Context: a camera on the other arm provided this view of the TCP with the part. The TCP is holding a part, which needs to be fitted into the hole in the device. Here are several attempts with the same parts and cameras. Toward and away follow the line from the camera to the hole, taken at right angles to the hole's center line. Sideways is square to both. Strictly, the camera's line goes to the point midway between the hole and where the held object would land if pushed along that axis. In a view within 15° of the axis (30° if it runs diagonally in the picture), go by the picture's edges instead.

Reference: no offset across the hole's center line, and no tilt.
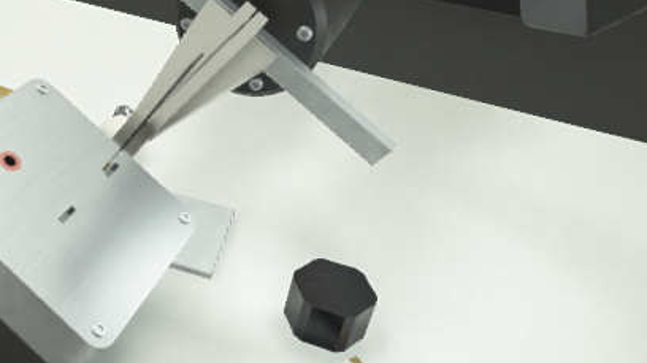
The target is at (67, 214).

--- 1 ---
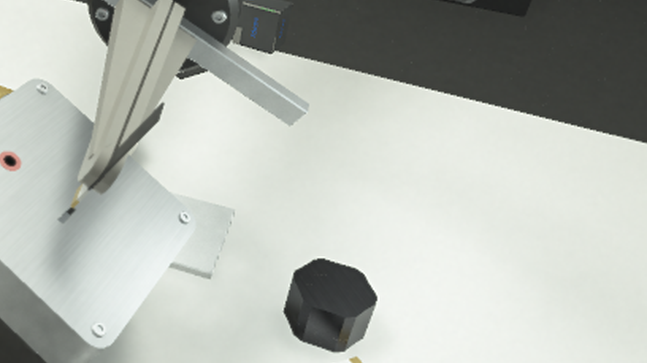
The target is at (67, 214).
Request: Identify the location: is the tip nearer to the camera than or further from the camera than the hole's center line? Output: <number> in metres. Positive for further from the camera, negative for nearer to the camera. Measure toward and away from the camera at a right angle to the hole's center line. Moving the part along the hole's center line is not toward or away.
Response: -0.005
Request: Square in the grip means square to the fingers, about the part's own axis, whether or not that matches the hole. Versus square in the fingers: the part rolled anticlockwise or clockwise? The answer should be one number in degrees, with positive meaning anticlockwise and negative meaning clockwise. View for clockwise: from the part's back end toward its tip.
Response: 0
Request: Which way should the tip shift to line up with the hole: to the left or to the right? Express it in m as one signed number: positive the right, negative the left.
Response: +0.001
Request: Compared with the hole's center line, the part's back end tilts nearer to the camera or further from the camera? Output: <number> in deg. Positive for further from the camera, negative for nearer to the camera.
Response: -1
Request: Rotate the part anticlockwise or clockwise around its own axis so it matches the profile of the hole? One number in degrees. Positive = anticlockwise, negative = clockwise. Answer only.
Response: -18
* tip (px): (75, 198)
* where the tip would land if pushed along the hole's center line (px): (56, 220)

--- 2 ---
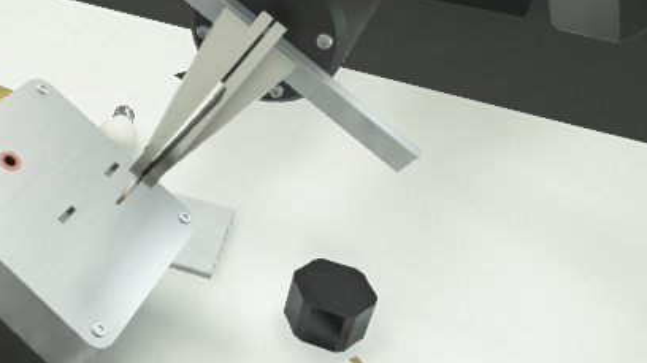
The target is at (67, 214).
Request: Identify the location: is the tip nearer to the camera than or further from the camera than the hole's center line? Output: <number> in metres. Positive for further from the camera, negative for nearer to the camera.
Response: -0.004
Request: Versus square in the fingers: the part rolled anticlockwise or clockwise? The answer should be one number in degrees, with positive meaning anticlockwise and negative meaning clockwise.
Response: +6
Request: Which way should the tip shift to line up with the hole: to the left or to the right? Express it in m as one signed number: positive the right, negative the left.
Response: -0.009
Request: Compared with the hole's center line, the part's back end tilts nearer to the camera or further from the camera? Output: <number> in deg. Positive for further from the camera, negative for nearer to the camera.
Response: +5
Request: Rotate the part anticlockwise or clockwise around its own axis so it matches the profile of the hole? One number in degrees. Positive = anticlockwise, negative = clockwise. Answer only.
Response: -7
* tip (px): (121, 197)
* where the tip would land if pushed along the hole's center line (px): (81, 240)

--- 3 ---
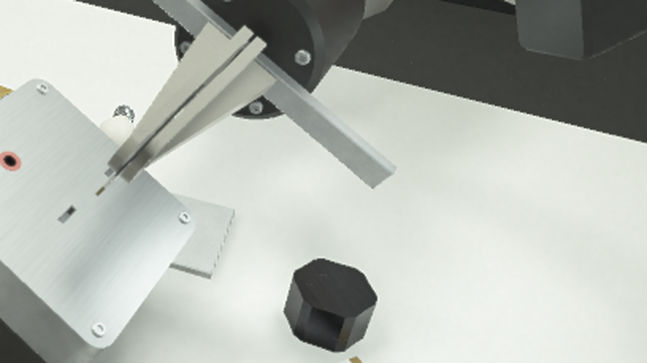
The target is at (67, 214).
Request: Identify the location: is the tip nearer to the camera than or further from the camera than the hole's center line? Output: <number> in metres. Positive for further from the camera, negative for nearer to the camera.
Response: -0.004
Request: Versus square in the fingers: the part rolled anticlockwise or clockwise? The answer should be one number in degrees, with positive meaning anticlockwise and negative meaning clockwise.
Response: 0
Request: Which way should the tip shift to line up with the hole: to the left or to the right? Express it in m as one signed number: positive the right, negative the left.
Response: -0.003
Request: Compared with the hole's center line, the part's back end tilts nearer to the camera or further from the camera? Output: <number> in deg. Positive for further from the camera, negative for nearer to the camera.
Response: +3
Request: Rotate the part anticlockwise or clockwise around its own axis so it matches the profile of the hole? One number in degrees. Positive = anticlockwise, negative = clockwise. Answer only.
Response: +1
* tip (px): (102, 189)
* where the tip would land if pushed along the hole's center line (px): (68, 228)

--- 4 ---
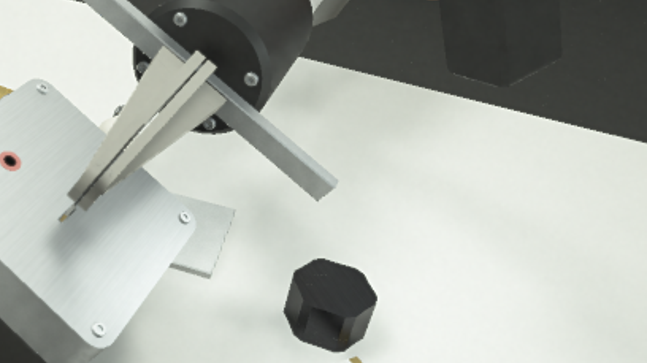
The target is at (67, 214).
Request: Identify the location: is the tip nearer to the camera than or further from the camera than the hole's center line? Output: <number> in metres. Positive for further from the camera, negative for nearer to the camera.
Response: -0.003
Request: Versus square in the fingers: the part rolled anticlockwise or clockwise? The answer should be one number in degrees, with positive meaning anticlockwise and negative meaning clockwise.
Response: 0
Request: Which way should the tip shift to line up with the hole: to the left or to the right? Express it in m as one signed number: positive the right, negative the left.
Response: 0.000
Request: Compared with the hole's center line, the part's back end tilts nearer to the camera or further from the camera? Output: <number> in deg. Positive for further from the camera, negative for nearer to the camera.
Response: -2
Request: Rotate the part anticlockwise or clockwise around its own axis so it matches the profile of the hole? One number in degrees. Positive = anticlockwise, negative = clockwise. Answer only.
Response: -2
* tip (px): (66, 214)
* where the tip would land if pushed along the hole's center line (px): (62, 219)

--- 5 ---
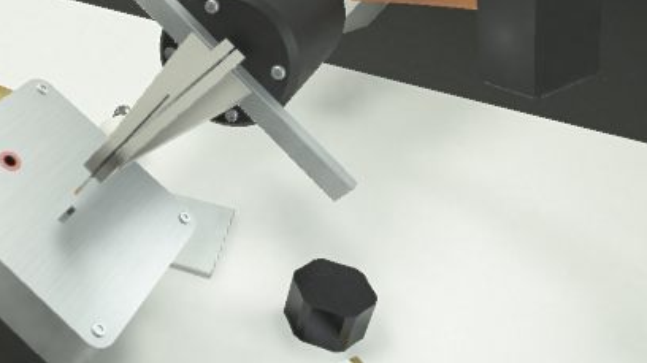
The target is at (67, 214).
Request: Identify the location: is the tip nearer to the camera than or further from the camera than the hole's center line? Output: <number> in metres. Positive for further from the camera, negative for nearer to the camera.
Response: +0.002
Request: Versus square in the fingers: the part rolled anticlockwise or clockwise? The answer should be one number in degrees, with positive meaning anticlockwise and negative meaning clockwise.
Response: +5
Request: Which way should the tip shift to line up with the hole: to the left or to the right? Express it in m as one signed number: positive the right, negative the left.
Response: +0.002
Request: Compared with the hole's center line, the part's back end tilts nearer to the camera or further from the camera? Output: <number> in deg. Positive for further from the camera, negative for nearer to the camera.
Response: 0
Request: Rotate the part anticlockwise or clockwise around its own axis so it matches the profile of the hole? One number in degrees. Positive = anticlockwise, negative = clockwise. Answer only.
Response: -2
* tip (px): (80, 187)
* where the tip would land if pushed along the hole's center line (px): (65, 206)

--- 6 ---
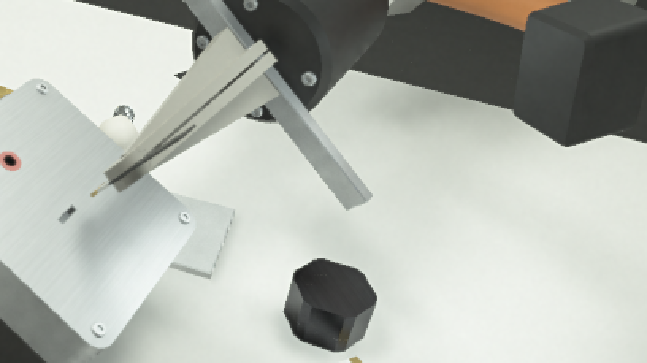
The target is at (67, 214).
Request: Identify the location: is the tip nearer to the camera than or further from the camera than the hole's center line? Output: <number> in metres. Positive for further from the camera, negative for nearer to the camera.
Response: +0.007
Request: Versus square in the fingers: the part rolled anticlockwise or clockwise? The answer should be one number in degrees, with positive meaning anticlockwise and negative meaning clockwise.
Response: 0
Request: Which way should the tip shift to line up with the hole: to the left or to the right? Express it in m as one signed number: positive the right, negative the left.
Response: -0.002
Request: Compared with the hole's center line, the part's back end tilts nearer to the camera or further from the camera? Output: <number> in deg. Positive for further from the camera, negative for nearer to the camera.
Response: -7
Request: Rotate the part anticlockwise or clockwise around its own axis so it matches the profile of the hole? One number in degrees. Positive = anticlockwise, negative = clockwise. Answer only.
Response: +3
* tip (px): (98, 189)
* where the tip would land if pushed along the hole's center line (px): (84, 206)

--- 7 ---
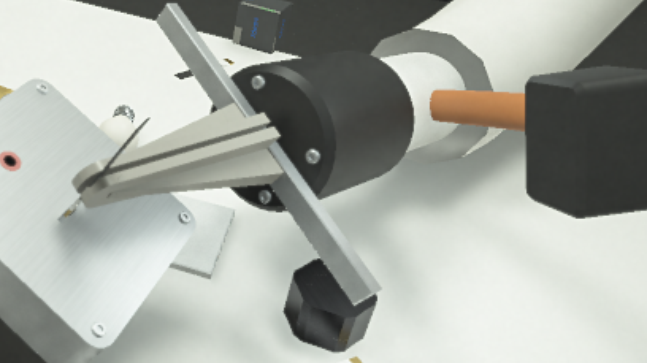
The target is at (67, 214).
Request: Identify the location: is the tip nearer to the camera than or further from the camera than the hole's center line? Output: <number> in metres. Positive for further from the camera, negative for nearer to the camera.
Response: 0.000
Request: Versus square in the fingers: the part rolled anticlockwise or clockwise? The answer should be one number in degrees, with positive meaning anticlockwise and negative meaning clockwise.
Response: +23
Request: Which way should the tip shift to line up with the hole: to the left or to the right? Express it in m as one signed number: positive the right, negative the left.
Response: 0.000
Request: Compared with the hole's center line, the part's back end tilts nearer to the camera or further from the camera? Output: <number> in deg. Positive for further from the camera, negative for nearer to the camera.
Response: 0
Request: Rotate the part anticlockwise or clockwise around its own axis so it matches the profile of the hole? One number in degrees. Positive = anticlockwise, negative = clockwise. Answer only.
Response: 0
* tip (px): (70, 210)
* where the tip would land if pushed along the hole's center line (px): (68, 213)
